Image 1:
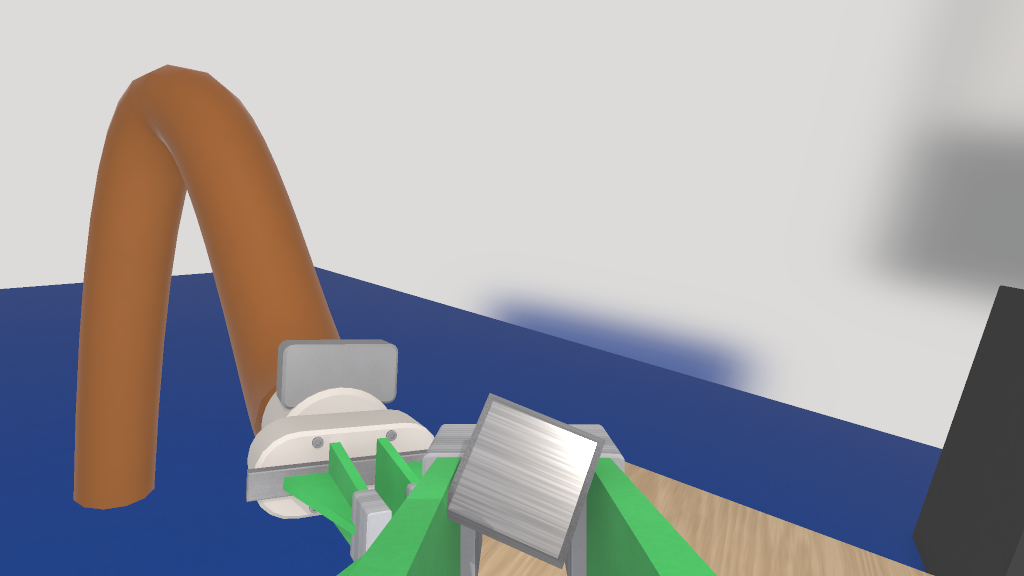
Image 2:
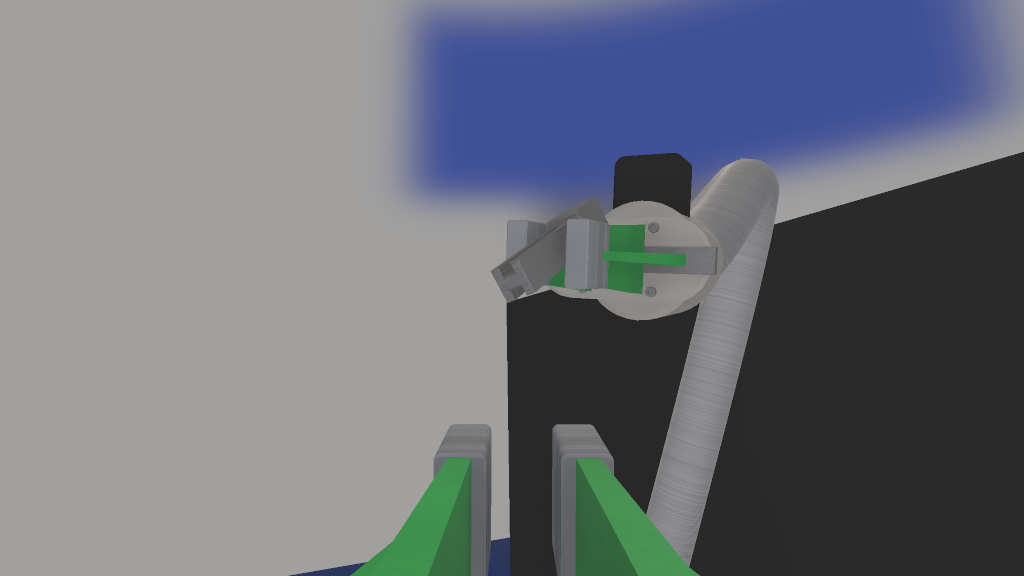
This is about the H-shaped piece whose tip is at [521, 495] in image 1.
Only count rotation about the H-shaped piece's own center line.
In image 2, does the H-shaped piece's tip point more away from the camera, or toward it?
Toward
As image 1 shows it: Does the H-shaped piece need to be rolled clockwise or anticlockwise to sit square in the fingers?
Anticlockwise
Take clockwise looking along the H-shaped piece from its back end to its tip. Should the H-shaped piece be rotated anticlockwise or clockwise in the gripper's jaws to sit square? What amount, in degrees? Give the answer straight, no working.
Anticlockwise, 22°
